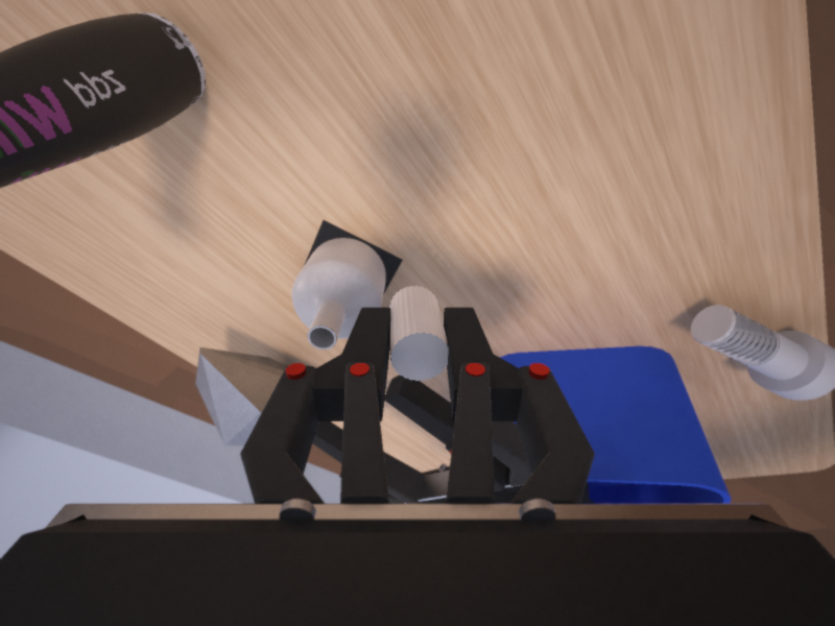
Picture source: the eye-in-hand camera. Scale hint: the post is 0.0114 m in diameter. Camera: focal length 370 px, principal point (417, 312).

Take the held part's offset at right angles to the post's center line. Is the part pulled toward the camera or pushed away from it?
pulled
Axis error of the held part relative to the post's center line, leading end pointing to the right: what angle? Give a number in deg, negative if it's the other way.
-3.9
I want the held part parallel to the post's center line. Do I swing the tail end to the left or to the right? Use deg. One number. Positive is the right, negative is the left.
-3.9
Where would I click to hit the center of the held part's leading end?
(414, 307)
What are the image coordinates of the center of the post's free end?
(322, 338)
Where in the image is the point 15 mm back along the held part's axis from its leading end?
(417, 330)
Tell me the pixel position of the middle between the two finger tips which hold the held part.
(417, 321)
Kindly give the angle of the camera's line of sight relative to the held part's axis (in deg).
29.4
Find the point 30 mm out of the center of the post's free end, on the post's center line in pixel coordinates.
(300, 391)
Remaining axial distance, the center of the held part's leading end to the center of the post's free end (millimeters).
6 mm
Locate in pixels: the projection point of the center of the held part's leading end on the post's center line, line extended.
(318, 346)
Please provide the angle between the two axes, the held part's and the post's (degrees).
4.0
